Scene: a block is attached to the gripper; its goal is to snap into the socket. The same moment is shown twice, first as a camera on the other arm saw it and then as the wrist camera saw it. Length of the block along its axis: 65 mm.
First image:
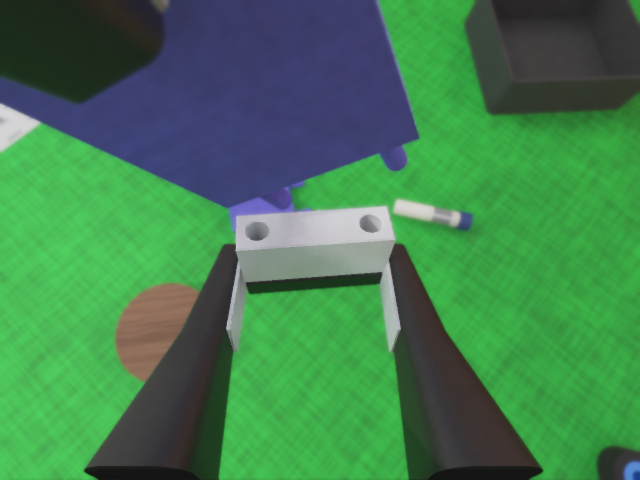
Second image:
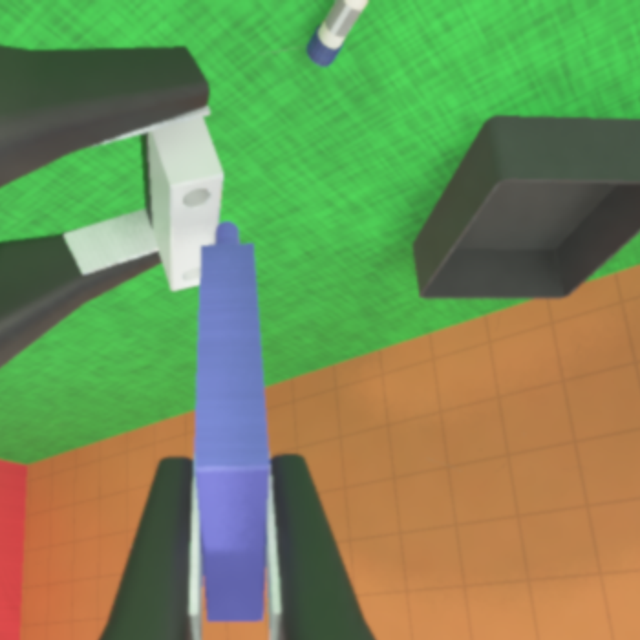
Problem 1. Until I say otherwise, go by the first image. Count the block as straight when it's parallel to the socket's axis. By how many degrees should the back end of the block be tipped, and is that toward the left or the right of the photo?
23°, toward the right.

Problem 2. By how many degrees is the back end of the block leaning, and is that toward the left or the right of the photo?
23°, toward the left.

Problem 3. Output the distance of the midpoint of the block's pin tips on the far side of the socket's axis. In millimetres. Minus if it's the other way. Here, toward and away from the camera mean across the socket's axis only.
5.2

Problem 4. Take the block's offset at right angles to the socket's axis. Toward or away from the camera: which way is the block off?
Away from the camera

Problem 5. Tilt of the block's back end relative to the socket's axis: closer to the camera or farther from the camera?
closer

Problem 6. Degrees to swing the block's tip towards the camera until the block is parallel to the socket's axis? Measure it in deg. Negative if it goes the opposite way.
23
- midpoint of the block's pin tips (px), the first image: [337, 182]
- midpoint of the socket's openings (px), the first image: [314, 226]
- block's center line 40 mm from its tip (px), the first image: [221, 65]
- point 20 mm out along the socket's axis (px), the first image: [316, 162]
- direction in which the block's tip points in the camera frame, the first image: [0.40, 0.19, 0.90]
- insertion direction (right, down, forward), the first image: [-0.01, 0.54, 0.84]
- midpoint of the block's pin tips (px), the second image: [228, 288]
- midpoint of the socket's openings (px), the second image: [194, 240]
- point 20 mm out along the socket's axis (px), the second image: [224, 328]
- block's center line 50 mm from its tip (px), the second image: [232, 473]
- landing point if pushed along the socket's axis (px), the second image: [214, 250]
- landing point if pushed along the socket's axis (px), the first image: [334, 209]

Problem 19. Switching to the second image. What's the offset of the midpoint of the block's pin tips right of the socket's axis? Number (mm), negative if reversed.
3.2

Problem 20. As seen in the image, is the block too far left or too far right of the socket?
Too far right
